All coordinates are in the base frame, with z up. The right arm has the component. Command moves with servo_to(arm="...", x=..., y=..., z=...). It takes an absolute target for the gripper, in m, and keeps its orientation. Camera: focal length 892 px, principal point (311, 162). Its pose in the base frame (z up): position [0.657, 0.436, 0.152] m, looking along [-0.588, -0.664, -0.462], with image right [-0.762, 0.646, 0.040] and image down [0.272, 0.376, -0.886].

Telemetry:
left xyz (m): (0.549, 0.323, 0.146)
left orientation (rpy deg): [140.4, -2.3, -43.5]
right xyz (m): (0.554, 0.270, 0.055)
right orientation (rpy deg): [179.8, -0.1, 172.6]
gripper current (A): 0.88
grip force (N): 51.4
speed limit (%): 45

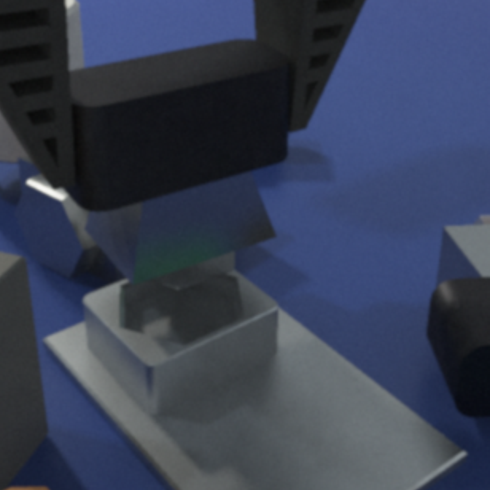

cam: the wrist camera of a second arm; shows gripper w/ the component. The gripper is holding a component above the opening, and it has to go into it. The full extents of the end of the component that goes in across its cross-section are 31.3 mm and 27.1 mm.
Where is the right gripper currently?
(0.554, 0.270, 0.055)

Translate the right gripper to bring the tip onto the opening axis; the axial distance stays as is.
servo_to(arm="right", x=0.561, y=0.281, z=0.055)
